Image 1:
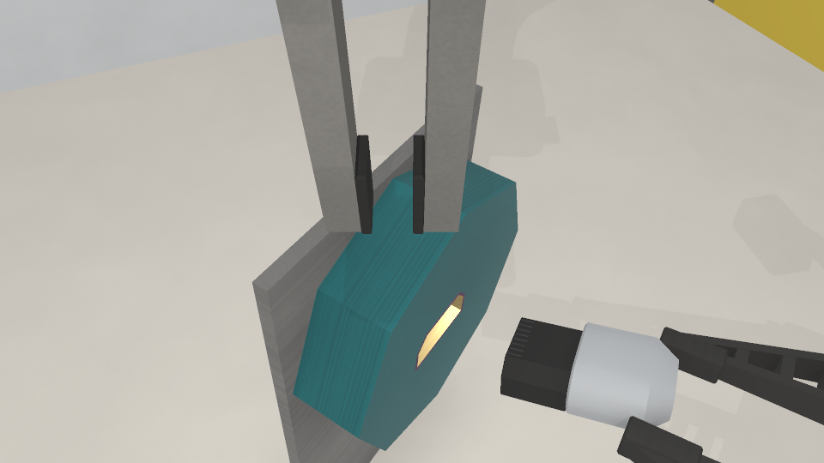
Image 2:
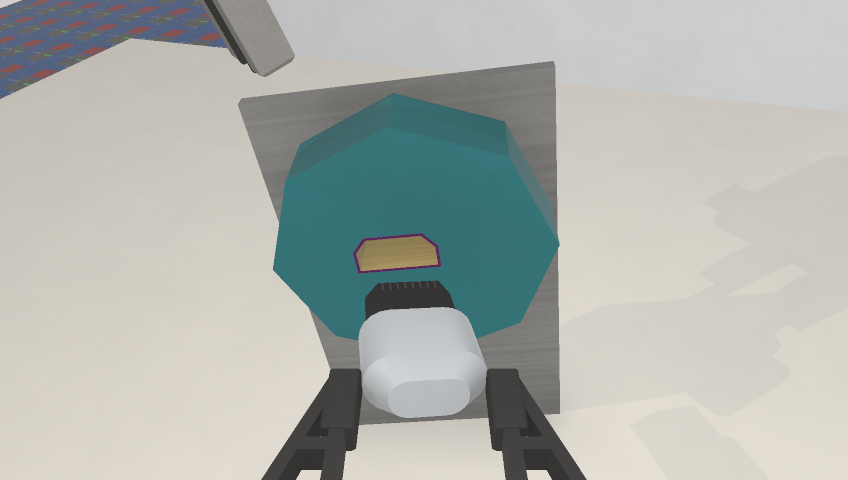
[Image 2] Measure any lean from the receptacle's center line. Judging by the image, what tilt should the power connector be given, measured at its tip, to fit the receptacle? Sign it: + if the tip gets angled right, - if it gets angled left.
8°
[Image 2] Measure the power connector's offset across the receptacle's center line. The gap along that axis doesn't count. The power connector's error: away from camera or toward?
Toward the camera.
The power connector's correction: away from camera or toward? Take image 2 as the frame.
Away from the camera.
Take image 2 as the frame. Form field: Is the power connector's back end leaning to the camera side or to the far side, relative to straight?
The back end leans 13° to the camera side.
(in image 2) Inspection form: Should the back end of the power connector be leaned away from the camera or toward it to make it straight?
The back end should be leaned 13° away from the camera.
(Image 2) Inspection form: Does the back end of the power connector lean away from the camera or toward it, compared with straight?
The back end leans 13° toward the camera.
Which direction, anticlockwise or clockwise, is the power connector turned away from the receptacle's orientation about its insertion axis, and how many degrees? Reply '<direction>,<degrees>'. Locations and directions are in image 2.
clockwise,10
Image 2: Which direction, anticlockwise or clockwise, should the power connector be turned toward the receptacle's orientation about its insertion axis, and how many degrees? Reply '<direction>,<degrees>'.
anticlockwise,10
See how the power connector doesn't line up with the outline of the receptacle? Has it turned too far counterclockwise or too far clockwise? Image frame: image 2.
clockwise
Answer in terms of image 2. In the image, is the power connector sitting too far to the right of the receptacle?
Yes
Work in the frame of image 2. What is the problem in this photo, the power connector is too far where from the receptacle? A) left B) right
B
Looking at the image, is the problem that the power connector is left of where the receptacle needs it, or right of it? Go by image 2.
It's right of it.
